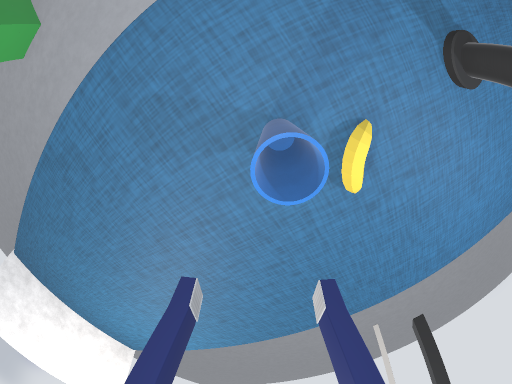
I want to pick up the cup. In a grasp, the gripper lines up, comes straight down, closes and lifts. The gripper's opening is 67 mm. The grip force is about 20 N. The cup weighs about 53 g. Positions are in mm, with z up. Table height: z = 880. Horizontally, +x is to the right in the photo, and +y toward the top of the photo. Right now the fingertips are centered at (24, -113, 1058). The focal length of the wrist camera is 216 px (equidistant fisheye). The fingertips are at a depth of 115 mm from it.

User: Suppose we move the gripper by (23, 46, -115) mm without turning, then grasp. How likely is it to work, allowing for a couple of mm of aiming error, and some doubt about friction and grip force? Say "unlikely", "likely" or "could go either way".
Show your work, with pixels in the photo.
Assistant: Open fingertips: (248, 146) and (321, 148)
Their height above the table: 63 mm
Way in: clear.
The fingers overlap it by 41 mm from their tips.
Width at the pads: 55 mm
Once gripped, the pads press on it about 5° from head-on.
Weight: about 53 g
Center of mass: (283, 149), 7 mm horizontally from the middle of where it's gripped
The pads can hold that.
Answer: likely

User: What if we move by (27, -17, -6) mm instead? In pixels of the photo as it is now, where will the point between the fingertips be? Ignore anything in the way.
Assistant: (298, 296)

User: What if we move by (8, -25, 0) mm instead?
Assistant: (270, 310)

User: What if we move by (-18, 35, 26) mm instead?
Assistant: (210, 294)

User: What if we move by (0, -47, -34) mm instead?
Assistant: (258, 288)
